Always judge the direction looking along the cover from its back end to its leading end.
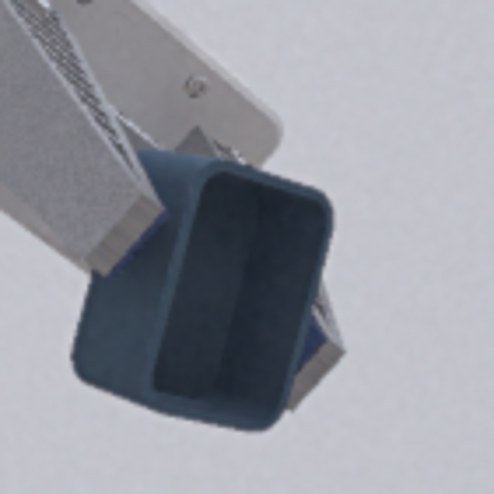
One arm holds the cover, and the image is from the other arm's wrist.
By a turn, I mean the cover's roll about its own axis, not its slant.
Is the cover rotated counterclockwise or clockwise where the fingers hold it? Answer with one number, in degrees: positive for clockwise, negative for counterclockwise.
19.1
